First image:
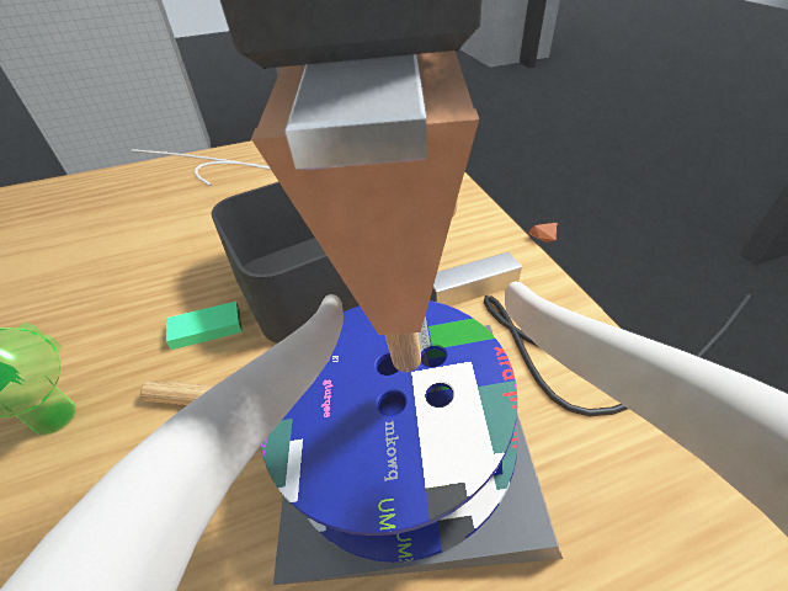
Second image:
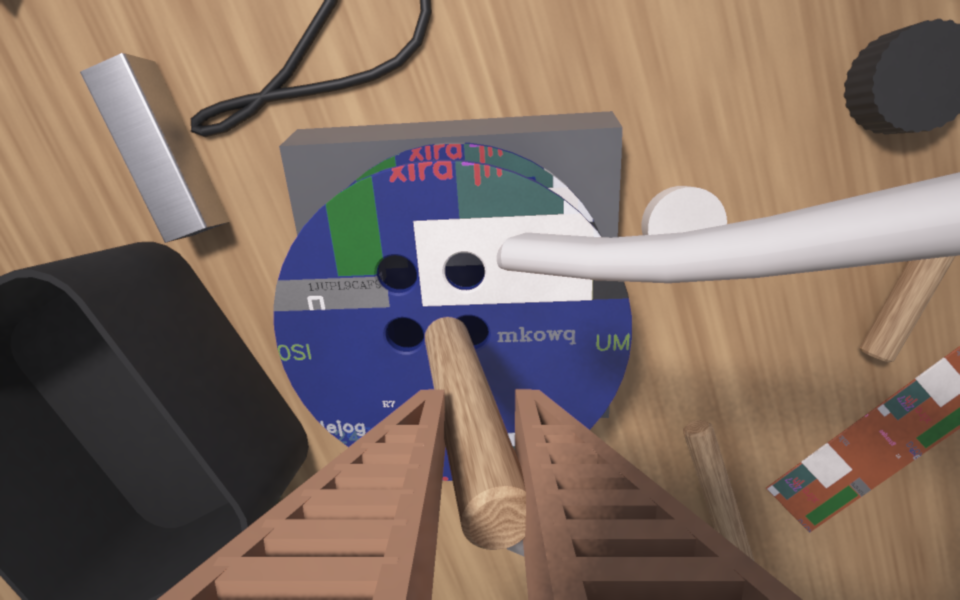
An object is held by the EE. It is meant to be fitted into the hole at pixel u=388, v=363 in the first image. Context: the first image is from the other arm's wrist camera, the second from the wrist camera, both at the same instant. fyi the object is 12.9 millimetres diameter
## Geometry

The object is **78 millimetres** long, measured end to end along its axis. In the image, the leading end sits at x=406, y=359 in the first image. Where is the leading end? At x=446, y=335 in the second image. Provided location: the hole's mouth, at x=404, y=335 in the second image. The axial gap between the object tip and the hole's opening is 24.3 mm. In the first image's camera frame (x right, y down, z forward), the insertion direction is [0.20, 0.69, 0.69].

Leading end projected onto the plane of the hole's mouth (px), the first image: x=415, y=389
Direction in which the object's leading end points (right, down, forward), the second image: [-0.17, -0.33, 0.93]

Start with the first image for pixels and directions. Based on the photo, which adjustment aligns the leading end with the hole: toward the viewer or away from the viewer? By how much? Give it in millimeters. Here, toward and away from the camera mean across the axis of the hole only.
20.1 mm away

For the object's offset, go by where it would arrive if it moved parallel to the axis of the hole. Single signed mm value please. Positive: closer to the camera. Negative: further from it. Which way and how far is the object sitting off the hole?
20.1

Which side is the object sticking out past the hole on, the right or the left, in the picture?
right
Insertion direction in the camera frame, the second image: [0.04, -0.41, 0.91]
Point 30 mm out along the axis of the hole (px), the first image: x=375, y=325
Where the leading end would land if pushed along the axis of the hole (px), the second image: x=453, y=302
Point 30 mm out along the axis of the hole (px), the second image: x=387, y=382
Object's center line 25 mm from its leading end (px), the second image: x=457, y=374
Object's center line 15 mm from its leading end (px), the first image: x=403, y=344

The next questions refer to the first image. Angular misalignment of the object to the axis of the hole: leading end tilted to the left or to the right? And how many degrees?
1° left

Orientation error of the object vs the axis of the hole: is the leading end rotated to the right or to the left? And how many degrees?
1° left

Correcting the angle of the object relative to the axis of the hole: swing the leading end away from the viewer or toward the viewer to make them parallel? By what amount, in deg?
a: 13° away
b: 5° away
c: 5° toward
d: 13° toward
d

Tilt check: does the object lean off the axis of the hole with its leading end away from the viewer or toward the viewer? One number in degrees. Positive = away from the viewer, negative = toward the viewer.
13

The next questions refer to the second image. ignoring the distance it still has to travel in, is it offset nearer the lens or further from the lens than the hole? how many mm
nearer the lens, 17.8 mm

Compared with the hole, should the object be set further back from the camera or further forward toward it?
Further back
